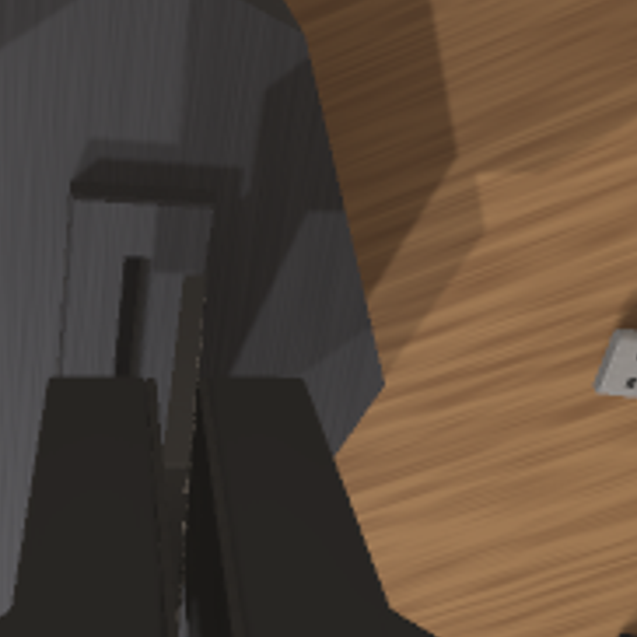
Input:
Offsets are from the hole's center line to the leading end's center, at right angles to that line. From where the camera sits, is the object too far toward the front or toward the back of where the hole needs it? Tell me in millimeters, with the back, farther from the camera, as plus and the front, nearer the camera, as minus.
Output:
+1 mm
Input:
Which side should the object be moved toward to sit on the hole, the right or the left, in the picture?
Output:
left
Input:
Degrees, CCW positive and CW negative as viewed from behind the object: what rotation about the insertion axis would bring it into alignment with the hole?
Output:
-4°
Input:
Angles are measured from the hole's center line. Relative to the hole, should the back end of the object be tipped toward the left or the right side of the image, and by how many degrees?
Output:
Toward the right side, 8 degrees
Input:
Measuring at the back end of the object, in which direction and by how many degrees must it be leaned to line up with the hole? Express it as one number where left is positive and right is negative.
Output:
-8°
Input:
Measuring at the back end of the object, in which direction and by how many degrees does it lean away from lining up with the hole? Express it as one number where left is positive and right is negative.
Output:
+8°
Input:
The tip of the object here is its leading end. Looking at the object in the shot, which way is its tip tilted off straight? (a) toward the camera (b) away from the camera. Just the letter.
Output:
a
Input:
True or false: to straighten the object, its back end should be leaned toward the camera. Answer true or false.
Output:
true
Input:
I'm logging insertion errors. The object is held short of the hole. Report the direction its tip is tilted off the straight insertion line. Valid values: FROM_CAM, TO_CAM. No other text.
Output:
TO_CAM
